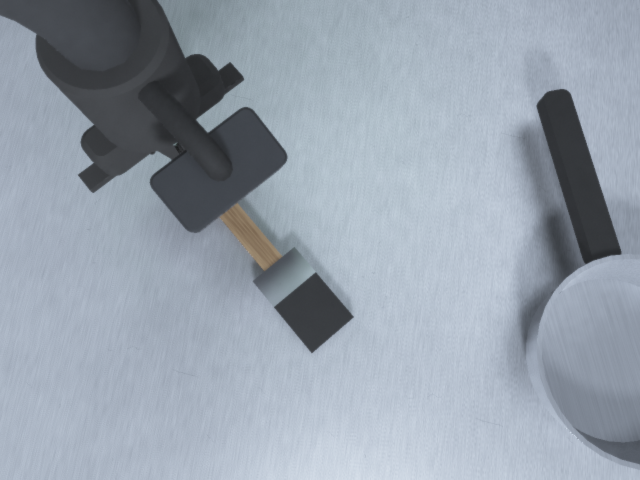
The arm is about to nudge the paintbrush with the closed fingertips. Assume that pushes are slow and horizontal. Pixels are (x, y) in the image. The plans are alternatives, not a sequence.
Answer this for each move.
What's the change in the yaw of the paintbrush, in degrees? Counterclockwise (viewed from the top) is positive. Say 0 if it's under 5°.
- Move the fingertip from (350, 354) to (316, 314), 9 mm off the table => 0
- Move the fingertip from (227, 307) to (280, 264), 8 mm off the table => 0
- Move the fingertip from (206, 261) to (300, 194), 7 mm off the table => -44
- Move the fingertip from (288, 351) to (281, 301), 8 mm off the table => 9
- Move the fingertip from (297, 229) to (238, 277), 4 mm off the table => 32
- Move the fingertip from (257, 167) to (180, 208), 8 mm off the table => 22
